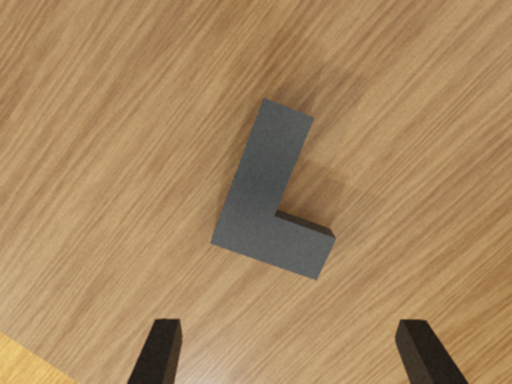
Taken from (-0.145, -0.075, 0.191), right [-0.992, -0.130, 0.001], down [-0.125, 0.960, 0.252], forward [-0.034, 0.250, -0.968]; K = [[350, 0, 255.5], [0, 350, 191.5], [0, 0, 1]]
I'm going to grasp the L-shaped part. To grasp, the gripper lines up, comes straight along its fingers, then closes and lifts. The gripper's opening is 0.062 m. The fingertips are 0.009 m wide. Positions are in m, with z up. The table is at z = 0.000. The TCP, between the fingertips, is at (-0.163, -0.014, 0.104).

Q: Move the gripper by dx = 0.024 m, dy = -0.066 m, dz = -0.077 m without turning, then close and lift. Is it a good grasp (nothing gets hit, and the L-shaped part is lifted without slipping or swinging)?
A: No

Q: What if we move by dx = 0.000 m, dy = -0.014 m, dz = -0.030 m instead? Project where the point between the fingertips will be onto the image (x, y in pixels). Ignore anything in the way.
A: (287, 240)

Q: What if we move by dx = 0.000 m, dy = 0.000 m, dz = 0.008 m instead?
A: (292, 346)
